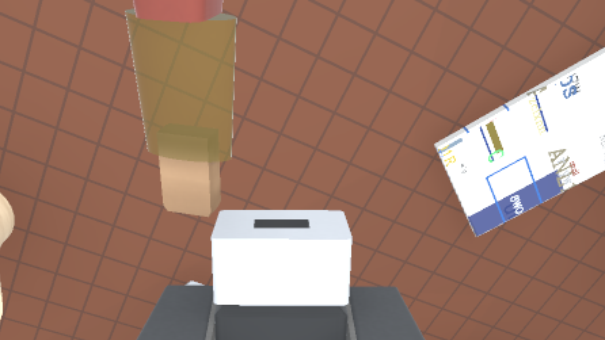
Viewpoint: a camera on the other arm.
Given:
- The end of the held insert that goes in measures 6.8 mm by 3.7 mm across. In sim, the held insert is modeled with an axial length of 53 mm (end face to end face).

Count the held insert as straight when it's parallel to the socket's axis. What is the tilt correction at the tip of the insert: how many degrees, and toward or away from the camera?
11° toward the camera

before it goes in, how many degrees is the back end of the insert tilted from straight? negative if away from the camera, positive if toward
+11°

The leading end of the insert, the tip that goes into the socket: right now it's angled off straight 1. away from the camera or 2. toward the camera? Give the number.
1

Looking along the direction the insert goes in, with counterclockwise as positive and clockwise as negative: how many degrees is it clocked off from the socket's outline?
-17°

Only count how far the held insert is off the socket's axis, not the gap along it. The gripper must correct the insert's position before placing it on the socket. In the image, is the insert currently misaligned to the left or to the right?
To the left

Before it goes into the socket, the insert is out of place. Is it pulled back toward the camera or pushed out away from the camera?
Pushed out
